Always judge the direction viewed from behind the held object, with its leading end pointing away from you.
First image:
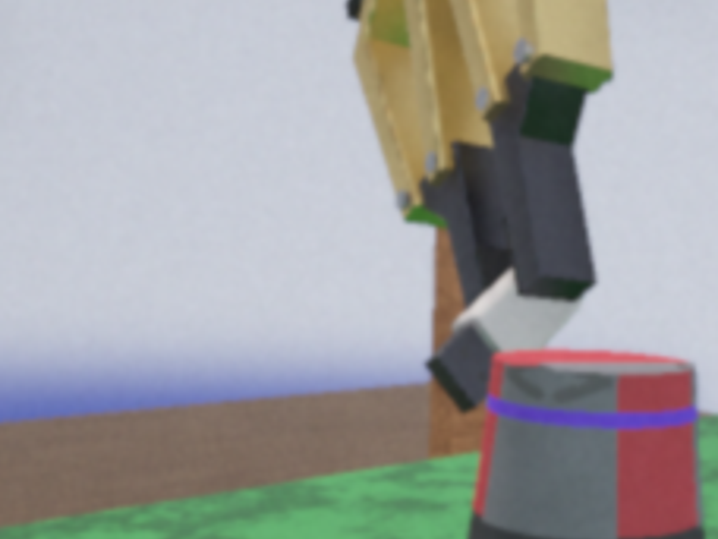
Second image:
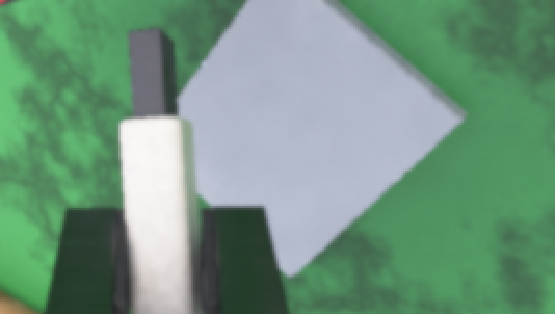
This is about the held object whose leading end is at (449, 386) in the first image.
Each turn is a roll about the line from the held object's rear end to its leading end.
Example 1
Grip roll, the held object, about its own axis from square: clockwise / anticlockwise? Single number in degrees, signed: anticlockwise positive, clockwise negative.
9.8

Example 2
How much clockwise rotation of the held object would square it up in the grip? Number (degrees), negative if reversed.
9.8
